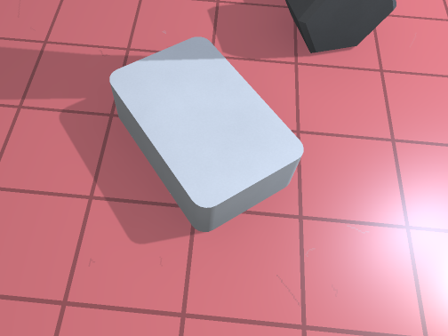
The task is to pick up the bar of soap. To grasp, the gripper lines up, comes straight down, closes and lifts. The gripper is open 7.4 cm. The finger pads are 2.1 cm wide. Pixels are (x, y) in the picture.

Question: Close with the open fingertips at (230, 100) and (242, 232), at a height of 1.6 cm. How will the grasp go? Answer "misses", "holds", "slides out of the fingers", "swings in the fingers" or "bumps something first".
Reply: bumps something first
